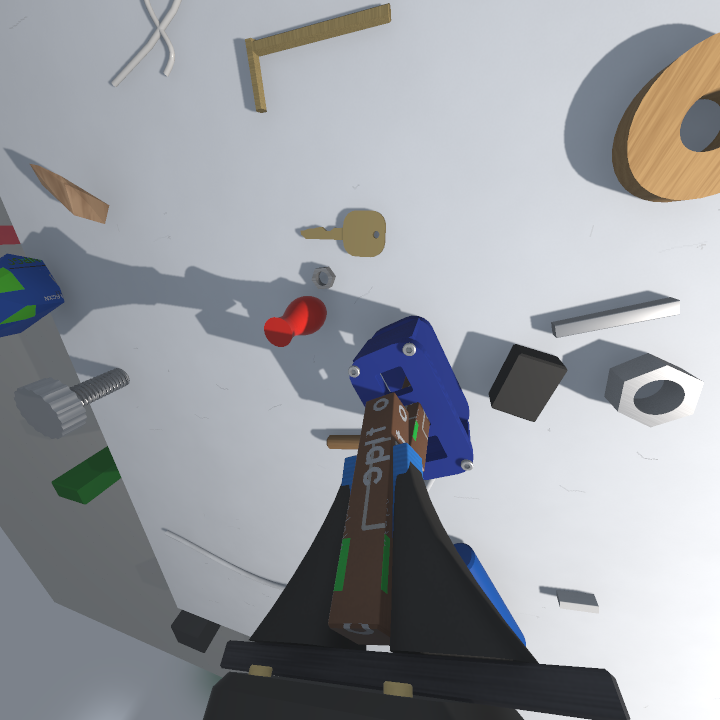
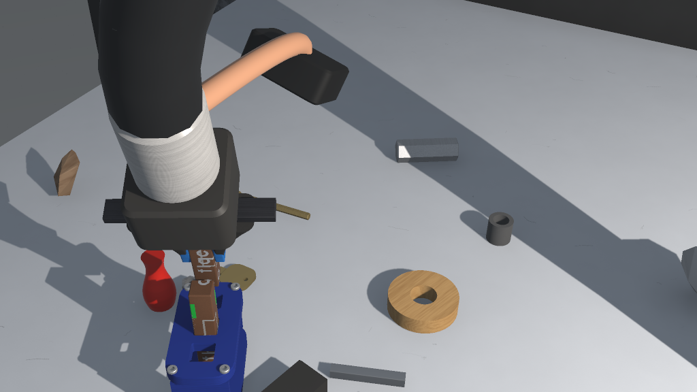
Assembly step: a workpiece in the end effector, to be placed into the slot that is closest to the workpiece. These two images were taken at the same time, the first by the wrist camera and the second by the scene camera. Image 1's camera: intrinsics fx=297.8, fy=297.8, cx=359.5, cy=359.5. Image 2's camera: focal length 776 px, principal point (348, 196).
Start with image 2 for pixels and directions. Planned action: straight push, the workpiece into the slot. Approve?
No. Tilt the workpiece's rear end 2° right and 14° away from the camera, pivoting on its tip. Move the workpiece 1.1 mm left. Then slide it straight in.

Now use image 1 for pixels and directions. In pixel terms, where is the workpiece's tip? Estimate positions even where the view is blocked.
(387, 406)

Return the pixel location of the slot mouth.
(394, 383)

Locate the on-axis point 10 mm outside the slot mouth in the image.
(390, 392)

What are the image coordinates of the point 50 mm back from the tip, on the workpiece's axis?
(377, 518)

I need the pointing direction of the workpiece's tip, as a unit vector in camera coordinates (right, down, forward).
[0.14, -0.59, 0.80]

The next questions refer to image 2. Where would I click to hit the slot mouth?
(210, 302)

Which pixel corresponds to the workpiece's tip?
(208, 277)

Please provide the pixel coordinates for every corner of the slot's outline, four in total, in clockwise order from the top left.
(200, 294), (223, 294), (220, 310), (197, 310)

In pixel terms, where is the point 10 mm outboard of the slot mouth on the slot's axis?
(209, 291)

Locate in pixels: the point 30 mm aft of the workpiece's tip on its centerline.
(203, 252)

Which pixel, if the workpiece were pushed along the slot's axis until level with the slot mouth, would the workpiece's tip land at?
(212, 302)

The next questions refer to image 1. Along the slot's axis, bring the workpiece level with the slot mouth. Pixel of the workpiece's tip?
(396, 383)
